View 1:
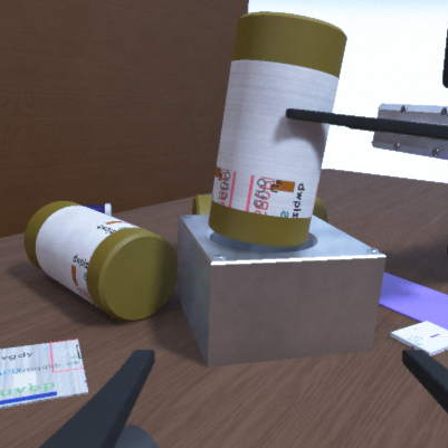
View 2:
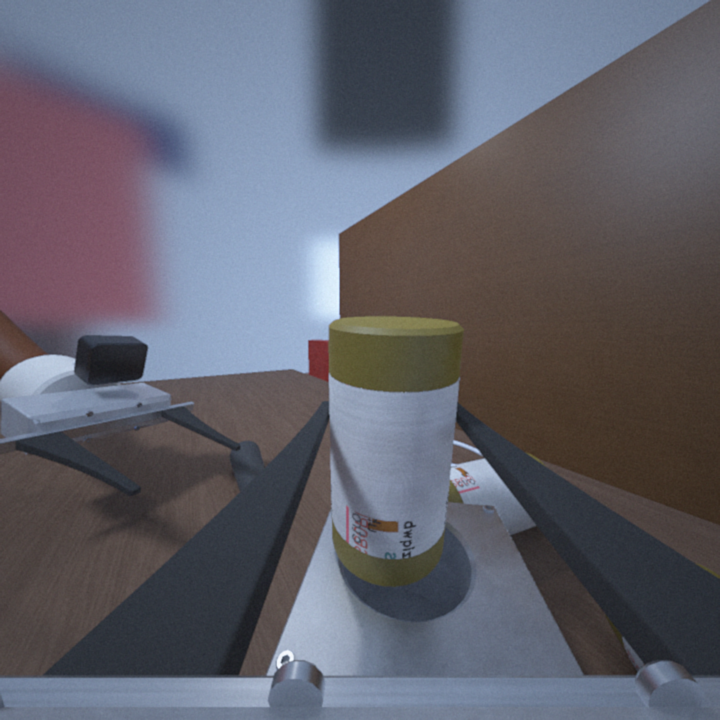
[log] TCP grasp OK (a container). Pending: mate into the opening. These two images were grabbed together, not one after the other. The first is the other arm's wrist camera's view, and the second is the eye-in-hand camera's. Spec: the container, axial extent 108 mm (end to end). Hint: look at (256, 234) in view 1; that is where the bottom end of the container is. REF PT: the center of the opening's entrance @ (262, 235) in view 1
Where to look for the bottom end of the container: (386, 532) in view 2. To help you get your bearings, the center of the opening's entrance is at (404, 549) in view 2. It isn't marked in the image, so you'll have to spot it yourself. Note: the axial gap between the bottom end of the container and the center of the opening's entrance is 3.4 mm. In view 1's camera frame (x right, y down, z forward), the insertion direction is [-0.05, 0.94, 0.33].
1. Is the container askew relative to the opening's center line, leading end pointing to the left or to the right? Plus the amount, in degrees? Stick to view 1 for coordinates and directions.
left, 6.0°
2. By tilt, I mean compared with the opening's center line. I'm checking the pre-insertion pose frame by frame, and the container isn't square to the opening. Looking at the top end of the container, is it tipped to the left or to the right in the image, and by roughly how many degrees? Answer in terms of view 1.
To the right, about 6.0°
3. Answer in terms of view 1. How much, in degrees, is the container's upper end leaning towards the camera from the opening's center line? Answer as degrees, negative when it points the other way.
-4.0
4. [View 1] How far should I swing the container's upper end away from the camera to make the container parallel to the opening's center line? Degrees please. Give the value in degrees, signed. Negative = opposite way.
-4.0
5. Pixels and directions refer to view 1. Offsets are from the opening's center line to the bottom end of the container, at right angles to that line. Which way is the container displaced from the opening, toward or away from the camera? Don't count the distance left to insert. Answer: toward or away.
toward
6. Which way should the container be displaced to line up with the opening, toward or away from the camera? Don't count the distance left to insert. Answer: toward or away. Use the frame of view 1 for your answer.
away
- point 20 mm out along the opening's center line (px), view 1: (264, 202)
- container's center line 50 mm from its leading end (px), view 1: (272, 143)
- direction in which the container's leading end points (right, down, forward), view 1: [-0.16, 0.95, 0.26]
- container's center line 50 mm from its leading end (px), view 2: (390, 444)
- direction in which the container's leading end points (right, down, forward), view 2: [-0.02, 0.98, 0.22]
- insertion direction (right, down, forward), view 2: [0.00, 1.00, 0.10]
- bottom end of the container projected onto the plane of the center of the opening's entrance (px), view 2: (386, 538)
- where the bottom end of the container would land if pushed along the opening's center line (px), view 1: (256, 240)
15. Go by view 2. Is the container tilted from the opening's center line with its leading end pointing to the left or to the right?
left
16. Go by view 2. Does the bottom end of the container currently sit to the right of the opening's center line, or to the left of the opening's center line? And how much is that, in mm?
left, 9 mm
